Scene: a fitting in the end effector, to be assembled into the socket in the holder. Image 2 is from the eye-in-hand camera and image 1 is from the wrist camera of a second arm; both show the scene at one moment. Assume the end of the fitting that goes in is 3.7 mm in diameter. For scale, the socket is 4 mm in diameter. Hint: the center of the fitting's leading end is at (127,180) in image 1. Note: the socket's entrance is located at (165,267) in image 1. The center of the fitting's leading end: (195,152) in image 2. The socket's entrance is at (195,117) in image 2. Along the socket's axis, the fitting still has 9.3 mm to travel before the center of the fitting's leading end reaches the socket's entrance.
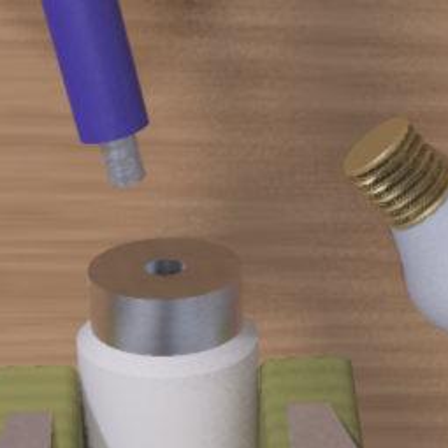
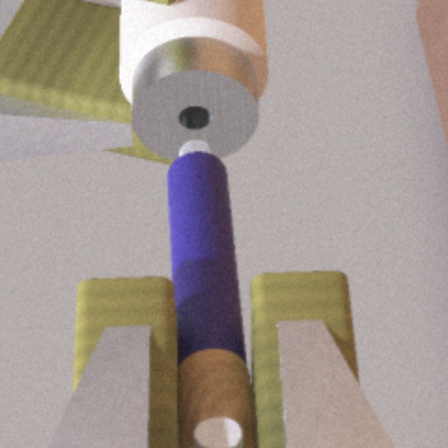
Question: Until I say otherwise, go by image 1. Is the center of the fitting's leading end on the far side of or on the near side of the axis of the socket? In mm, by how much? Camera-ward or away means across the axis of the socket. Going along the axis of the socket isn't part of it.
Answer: 0.0 mm
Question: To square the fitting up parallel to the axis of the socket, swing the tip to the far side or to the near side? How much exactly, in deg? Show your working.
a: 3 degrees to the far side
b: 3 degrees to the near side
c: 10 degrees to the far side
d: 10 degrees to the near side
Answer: If it were straight, the fitting would be seen about 70° from end-on
It's seen about 73° from end-on
Its tail end leans 73 - 70 = 3° to the far side, so its tip points to the near side
So: a
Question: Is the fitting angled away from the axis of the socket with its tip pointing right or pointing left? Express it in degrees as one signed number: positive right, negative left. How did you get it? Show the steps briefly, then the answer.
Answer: Tip at (127,180)
10 mm back along its center line: (100,80)
If it were straight, that would be at (123,77)
The difference has a component of 22.5 px left
At about 10.72 px/mm, that's 22.5 / 10.72 = 2.1 mm
Its tail end leans asin(2.1 / 10) = 12° that way, so its tip points right
So: 12
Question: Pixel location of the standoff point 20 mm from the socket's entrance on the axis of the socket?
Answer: (159,68)
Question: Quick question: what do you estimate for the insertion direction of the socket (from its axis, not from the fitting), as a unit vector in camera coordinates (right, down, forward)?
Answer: [0.05, 0.87, 0.49]
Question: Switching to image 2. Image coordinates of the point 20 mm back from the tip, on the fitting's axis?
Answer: (203,255)
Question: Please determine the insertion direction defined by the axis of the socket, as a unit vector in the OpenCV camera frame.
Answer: [0.00, -0.78, 0.63]
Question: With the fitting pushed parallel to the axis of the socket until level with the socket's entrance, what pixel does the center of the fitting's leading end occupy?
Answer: (194,97)
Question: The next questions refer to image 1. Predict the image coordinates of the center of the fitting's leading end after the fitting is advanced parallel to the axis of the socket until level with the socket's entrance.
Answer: (131,268)
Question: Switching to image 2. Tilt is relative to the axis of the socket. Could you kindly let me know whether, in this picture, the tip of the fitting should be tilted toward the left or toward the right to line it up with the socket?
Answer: The tip should be tilted toward the right.
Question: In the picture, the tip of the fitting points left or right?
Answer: left
